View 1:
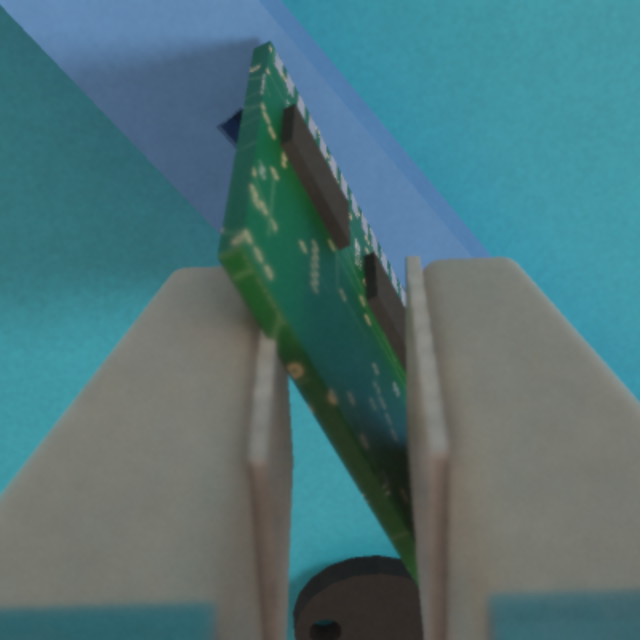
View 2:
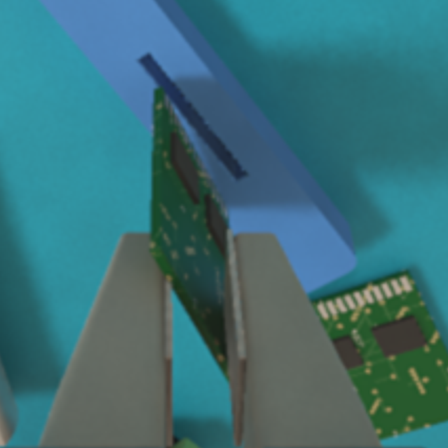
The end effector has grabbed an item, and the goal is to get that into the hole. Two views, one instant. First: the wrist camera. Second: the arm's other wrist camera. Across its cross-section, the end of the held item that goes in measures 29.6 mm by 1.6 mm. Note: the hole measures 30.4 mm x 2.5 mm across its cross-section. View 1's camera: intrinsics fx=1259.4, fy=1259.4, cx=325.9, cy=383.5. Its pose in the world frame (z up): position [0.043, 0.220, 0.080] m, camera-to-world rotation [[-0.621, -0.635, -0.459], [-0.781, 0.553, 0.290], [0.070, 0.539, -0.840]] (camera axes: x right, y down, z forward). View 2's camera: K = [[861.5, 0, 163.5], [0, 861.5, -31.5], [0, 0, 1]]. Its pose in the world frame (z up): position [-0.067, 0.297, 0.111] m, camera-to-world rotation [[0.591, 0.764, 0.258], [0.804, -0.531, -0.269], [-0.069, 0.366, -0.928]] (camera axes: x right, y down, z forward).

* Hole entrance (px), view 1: (339, 239)
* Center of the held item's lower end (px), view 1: (341, 192)
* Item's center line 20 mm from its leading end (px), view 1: (344, 294)
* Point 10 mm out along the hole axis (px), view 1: (349, 291)
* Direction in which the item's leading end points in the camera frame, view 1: [0.00, -0.51, 0.86]
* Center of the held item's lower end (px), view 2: (191, 150)
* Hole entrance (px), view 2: (193, 119)
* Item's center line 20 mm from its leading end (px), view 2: (195, 224)
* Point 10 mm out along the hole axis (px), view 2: (191, 150)
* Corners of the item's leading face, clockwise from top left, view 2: (153, 88), (161, 85), (227, 208), (220, 211)
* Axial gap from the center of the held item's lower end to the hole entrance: 1.8 mm
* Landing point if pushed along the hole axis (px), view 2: (192, 145)
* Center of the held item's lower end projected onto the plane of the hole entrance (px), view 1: (340, 183)

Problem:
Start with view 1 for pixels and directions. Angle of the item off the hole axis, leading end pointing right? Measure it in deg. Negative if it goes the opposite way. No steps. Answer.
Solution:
4

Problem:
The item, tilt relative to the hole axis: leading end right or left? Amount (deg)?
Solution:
4° right

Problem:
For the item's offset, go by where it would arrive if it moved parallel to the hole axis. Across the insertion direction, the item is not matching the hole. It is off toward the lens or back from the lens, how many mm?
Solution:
Toward the lens, 5.4 mm.

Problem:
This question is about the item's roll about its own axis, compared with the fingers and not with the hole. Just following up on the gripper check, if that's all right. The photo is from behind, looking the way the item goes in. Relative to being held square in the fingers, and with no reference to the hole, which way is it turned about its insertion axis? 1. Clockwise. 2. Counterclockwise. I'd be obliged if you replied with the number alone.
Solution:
2

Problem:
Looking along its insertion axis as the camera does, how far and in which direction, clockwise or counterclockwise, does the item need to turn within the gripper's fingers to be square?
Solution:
It needs to turn 25° clockwise in the fingers.

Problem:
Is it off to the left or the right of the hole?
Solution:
right

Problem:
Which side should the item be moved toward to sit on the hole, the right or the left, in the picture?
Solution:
left

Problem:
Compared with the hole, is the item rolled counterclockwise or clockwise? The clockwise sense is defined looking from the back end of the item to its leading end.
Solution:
Clockwise

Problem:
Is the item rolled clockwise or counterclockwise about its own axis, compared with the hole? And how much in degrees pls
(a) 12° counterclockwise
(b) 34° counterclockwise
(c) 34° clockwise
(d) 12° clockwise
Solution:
d

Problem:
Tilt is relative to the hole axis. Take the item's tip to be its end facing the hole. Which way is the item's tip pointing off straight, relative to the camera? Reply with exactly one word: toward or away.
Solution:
away

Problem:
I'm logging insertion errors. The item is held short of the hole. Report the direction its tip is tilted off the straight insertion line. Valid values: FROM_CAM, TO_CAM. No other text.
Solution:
FROM_CAM
